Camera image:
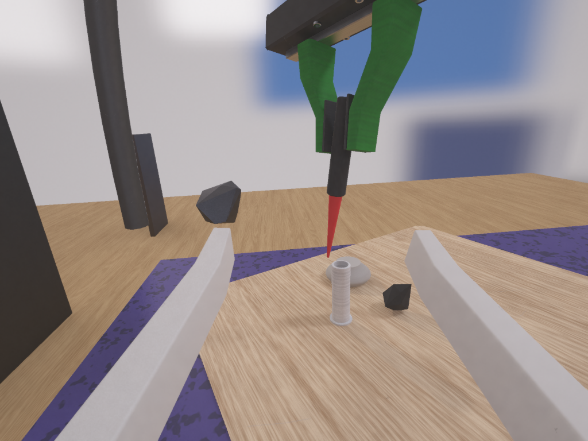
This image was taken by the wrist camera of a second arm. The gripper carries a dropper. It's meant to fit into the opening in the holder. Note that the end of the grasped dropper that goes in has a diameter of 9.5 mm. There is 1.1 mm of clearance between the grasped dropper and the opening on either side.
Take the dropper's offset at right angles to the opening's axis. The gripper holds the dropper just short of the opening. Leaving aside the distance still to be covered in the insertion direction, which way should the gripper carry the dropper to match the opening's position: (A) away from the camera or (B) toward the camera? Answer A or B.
A
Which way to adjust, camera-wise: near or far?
Far.
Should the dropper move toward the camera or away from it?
away
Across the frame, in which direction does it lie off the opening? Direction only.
left
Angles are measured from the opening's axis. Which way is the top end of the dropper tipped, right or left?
It's tipped right.
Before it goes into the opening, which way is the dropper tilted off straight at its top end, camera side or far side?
Camera side
